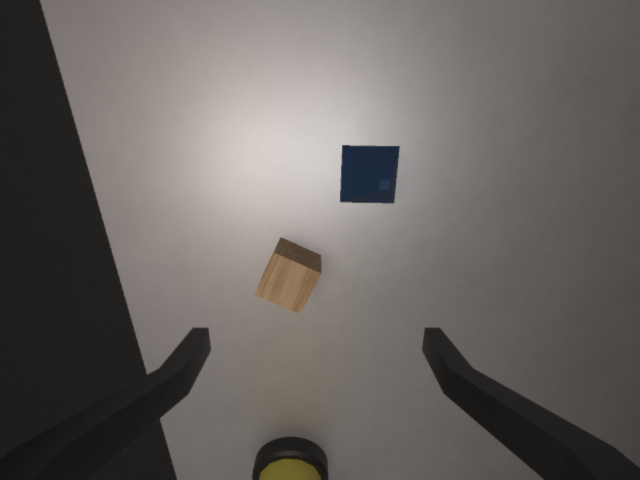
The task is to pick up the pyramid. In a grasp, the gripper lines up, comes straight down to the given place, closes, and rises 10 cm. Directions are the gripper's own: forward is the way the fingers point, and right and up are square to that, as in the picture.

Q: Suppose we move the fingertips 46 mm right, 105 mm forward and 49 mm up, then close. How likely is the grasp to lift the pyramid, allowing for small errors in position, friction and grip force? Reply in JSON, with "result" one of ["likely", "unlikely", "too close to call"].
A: {"result": "likely"}

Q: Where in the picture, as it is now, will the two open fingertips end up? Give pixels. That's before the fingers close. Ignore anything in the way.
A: [323, 180] and [445, 181]

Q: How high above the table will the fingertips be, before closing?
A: 58 mm
